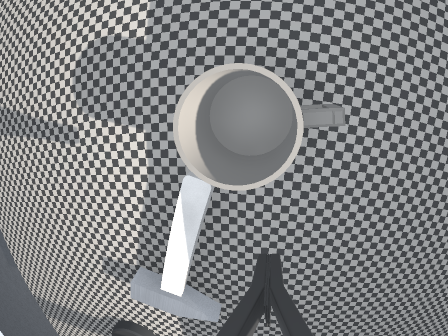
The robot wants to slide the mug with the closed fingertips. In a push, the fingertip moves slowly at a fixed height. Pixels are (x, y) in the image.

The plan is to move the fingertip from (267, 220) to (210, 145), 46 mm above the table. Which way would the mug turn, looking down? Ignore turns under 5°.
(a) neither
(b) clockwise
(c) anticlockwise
b
